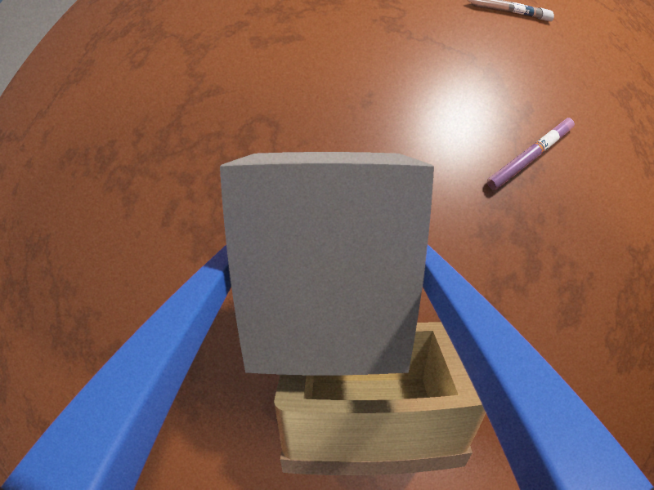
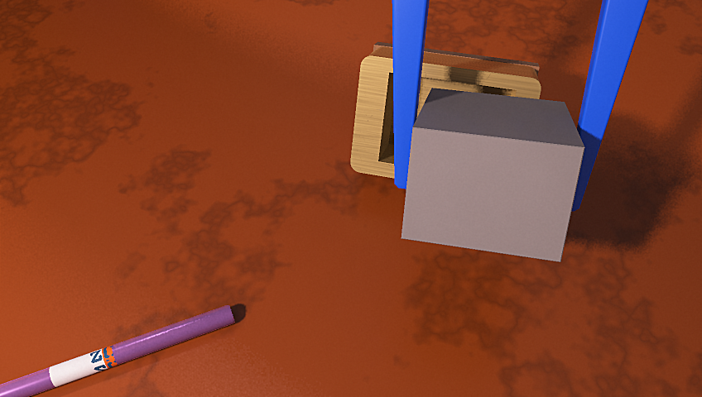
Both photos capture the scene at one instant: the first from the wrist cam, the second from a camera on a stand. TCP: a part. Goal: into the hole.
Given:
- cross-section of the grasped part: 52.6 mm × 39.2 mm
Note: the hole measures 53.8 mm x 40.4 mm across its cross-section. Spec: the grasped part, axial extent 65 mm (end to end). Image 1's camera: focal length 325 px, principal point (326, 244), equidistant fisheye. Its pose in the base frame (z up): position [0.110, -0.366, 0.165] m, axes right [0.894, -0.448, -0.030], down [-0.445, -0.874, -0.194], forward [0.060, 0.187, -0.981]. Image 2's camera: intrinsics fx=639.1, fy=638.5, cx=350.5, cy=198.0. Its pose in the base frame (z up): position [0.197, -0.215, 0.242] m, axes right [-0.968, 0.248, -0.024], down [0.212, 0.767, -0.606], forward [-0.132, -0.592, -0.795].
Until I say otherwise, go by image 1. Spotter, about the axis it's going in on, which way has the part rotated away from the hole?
Counterclockwise

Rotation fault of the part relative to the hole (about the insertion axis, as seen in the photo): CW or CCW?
CCW

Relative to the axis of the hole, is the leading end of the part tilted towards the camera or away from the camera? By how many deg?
0 degrees

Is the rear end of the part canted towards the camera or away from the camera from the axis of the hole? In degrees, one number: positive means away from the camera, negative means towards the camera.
0

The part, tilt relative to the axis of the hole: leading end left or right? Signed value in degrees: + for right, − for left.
0

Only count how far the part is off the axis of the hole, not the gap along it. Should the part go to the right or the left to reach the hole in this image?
The right

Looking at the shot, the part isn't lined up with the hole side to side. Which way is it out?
Left
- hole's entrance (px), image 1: (378, 361)
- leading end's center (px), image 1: (326, 339)
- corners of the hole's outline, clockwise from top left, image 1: (312, 331), (432, 330), (458, 395), (303, 399)
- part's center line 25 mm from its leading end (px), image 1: (326, 279)
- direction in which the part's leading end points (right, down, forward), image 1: [0.00, 0.94, 0.34]
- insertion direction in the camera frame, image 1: [0.00, 0.94, 0.35]
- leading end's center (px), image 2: (489, 141)
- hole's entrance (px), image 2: (444, 127)
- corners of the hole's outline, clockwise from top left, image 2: (389, 72), (516, 90), (498, 181), (378, 161)
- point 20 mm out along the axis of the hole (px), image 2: (440, 139)
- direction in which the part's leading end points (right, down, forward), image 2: [0.21, -0.35, 0.91]
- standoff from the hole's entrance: 10.4 mm
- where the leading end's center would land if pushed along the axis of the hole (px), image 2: (490, 134)
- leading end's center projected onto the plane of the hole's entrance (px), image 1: (326, 361)
